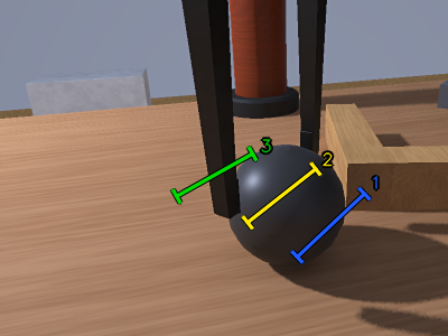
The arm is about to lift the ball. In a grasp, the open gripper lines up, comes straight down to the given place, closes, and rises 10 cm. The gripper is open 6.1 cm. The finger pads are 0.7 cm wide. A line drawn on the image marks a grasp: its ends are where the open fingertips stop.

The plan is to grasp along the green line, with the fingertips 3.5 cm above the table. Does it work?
No
